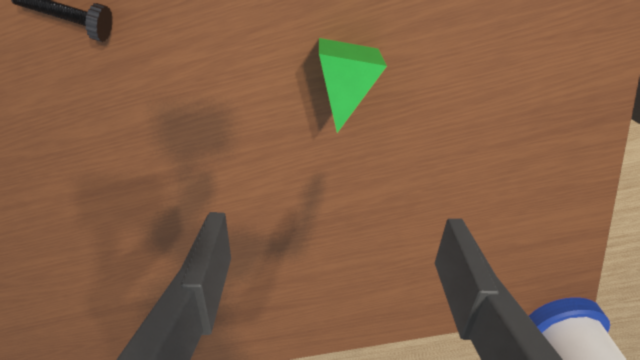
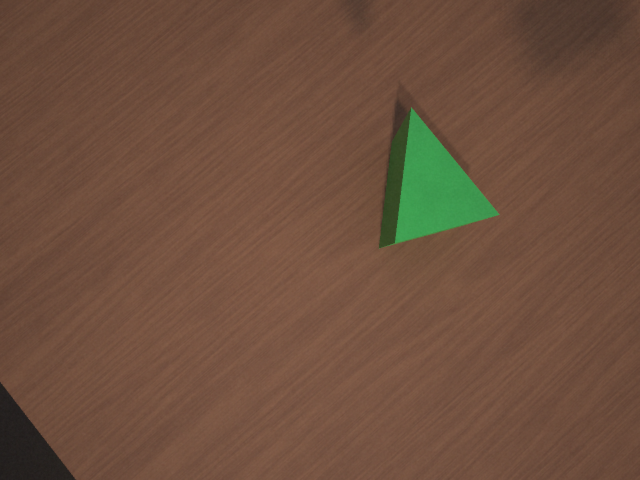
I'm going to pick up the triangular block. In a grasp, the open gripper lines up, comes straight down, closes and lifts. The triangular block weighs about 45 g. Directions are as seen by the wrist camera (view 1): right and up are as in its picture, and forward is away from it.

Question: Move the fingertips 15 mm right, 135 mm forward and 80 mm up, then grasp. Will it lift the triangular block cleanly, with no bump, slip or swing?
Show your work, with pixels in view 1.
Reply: Open fingertips: [291, 103] and [402, 106]
Their height above the table: 17 mm
Way in: clear.
The fingers overlap it by 25 mm from their tips.
Width at the pads: 18 mm
Once gripped, the pads press on it about 25° from head-on.
Weight: about 45 g
Center of mass: [345, 75], 23 mm horizontally from the middle of where it's gripped
The pads can hold that.
Answer: Yes
